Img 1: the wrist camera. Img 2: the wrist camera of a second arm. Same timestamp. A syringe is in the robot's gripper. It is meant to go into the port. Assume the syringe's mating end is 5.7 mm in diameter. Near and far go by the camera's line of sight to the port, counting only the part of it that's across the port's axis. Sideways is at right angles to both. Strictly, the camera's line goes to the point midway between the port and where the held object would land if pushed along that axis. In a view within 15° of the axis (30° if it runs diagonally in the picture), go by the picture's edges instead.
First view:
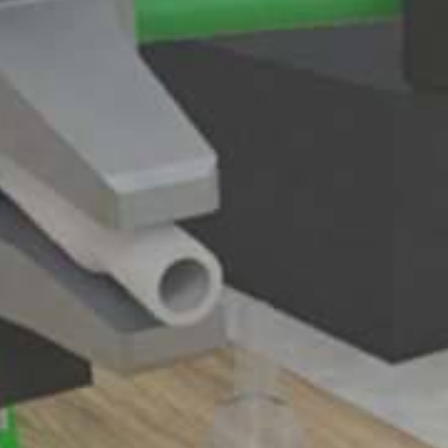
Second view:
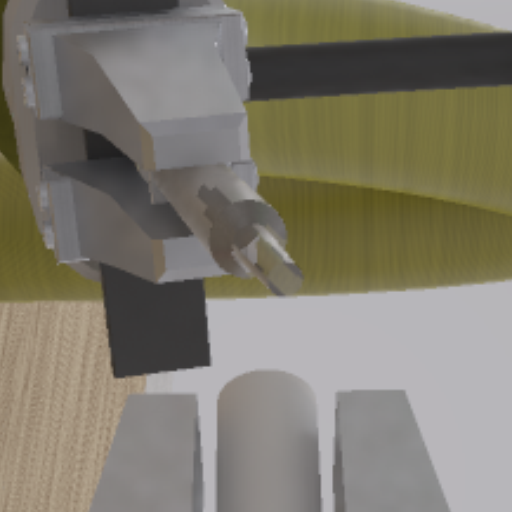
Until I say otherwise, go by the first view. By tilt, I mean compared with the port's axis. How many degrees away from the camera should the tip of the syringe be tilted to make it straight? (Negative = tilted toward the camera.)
-9°
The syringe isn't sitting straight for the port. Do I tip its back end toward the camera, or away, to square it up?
Away
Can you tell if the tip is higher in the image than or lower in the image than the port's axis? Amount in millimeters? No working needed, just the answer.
3 mm higher
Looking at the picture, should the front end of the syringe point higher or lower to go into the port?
lower
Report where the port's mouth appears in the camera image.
(184, 286)
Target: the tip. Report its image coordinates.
(257, 315)
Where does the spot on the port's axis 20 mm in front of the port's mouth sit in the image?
(245, 338)
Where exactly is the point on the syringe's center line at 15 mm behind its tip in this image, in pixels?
(256, 388)
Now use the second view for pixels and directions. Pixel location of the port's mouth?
(266, 404)
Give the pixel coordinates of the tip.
(285, 279)
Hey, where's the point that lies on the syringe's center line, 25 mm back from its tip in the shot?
(245, 236)
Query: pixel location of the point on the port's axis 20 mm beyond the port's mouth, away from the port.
(264, 289)
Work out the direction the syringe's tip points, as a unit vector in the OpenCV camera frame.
[0.24, 0.38, -0.89]
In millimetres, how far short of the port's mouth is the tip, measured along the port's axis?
19 mm
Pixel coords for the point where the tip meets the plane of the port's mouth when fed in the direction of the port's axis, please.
(289, 391)
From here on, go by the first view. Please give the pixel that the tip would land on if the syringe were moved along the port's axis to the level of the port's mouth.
(197, 265)
